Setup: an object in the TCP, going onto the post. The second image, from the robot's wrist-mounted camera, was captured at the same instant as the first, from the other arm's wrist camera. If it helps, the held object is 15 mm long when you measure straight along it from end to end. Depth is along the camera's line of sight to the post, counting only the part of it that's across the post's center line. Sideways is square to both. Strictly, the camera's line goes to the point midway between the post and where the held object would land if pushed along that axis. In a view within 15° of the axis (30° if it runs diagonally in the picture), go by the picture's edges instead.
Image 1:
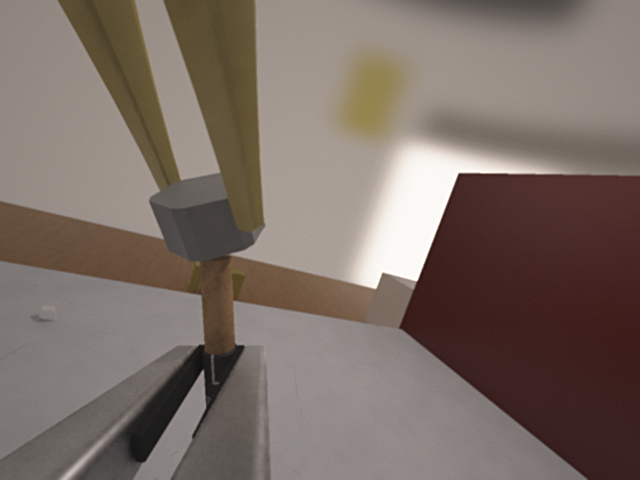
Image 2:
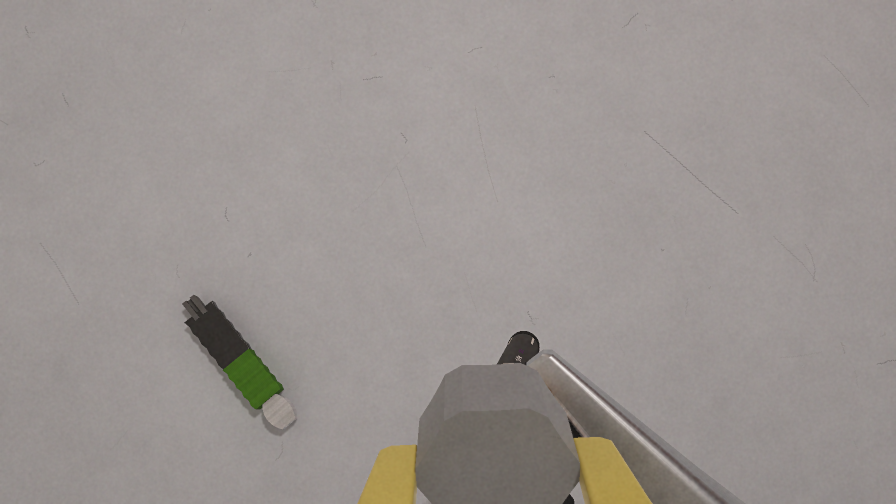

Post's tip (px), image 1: (215, 257)
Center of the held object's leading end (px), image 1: (219, 236)
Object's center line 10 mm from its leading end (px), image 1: (209, 204)
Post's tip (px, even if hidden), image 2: (494, 421)
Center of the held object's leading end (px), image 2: (492, 422)
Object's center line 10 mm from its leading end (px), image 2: (495, 456)
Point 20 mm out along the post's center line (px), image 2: (483, 452)
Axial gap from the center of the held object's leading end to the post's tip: 6.3 mm
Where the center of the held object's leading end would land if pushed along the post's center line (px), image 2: (496, 414)
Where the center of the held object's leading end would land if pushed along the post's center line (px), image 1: (220, 257)

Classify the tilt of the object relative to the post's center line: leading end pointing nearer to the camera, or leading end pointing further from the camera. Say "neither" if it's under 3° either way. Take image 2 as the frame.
Nearer

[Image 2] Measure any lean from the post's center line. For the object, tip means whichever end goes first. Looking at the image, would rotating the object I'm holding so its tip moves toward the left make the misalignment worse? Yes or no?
Yes

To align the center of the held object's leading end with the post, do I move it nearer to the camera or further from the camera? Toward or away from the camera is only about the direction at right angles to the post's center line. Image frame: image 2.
Further

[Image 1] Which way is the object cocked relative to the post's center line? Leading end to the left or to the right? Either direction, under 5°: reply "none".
Right

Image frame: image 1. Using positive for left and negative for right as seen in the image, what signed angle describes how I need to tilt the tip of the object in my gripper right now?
12°
